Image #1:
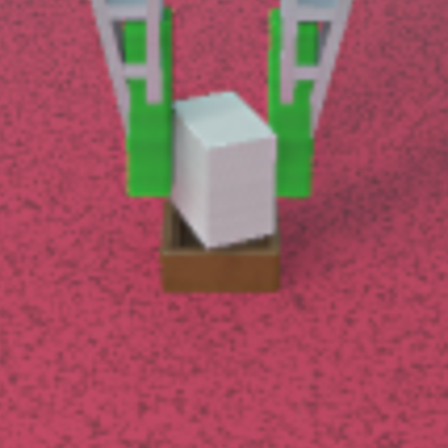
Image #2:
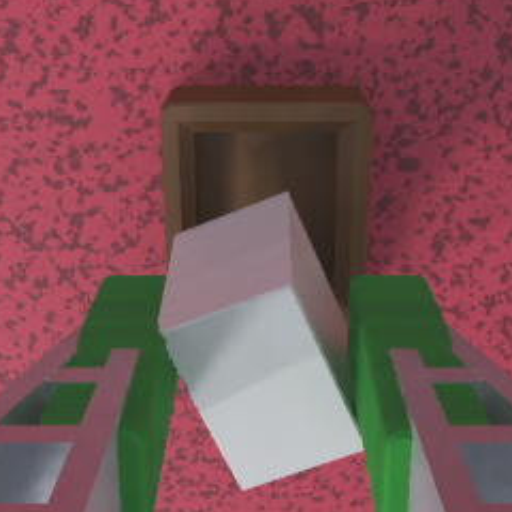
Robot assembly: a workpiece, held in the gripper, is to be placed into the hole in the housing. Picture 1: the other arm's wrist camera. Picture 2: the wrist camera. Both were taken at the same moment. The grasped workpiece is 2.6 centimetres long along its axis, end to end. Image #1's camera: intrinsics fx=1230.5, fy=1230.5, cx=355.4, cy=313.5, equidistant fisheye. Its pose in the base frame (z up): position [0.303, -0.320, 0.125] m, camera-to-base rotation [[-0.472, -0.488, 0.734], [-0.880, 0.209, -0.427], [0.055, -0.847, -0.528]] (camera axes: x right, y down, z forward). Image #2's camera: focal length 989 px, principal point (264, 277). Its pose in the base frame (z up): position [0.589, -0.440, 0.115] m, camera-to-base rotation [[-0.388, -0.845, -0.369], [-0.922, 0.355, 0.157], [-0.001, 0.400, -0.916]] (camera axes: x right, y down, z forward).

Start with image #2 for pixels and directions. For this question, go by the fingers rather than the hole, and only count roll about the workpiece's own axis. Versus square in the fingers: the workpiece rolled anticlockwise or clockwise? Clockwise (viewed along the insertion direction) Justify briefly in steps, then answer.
Across its leading end, its midline runs from (212, 306) to (321, 265)
Square in the fingers, that would run from (206, 286) to (325, 286)
So it's rolled about 23° anticlockwise
Final answer: Anticlockwise

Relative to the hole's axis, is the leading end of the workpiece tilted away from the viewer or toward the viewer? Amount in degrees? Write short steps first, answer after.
If it were straight, the workpiece would be seen about 24° from end-on
It's seen about 28° from end-on
Its back end leans 28 - 24 = 4° away from the viewer, so its leading end points toward the viewer
Final answer: 4° toward

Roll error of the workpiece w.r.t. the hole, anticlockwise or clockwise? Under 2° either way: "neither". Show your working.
Across its leading end, its midline runs from (212, 306) to (321, 265)
Matched to the hole, that would run from (206, 286) to (325, 286)
So it's rolled about 23° anticlockwise
Final answer: Anticlockwise

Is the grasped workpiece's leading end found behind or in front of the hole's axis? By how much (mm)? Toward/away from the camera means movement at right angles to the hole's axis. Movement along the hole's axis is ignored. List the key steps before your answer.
Image #2: leading end at (266, 286), hole at (266, 231)
Image #1: leading end at (220, 216), hole at (220, 217)
Let g be the gap along the axis, d the offset away from image #2's camera, and s the offset to the right in image #2
s ≈ 0.0 mm
In image #2 it looks 7.4 mm out along the axis: 0.36 g + 0.93 d = 7.4
In image #1 it looks 0.1 mm out along the axis: 0.89 g - 0.46 d = 0.1
Solving: g = 3.5 mm, d = 6.6 mm
Final answer: 6.6 mm behind

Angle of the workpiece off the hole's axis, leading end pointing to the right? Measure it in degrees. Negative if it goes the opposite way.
0

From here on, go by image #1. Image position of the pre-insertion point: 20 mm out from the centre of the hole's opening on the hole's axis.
(220, 140)

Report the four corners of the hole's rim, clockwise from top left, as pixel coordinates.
(182, 192), (259, 192), (262, 244), (178, 244)

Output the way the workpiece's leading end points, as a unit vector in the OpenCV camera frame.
[-0.06, 0.81, 0.59]

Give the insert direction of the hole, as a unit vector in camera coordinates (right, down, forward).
[-0.05, 0.85, 0.53]

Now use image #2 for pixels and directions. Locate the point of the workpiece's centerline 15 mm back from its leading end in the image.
(265, 344)

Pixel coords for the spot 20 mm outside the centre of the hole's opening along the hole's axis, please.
(266, 292)

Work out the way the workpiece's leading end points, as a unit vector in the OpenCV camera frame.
[0.00, -0.46, 0.89]

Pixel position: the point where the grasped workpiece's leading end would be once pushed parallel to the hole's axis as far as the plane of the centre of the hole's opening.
(266, 275)

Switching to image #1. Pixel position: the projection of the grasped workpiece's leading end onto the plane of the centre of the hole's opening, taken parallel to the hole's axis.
(220, 230)
